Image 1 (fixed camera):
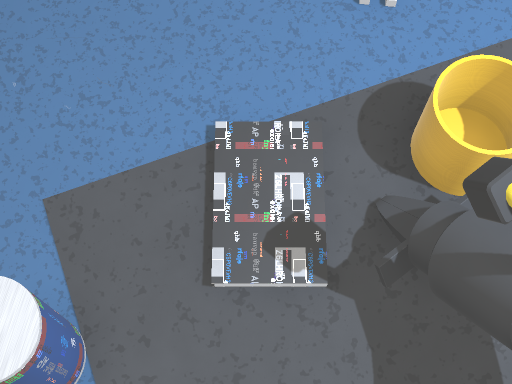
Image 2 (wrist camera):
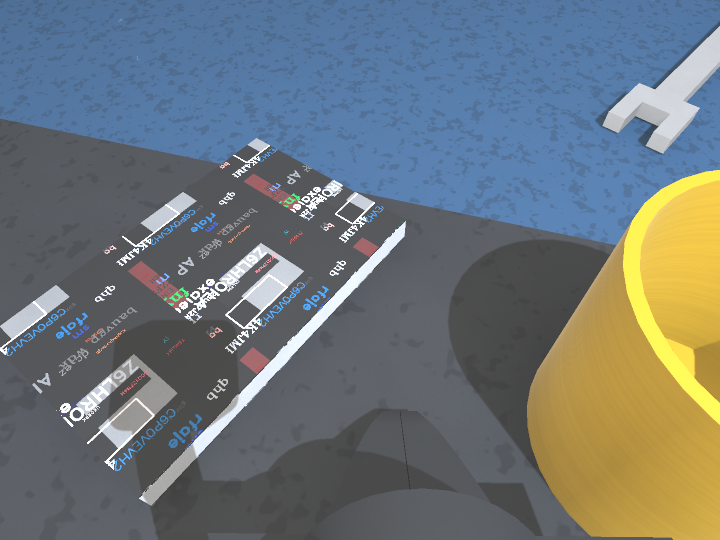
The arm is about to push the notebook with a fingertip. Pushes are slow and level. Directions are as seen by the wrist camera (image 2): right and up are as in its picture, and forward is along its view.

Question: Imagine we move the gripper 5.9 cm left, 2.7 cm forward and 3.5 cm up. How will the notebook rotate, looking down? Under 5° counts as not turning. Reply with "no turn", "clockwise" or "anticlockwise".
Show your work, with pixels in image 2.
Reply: The push goes from [399, 416] to [243, 306].
In image 2, it goes mostly left.
The center of mass is at [215, 281].
The push's line passes through the center of mass.
Pushing left, through the center of mass, slides it with almost no turn.
Answer: no turn
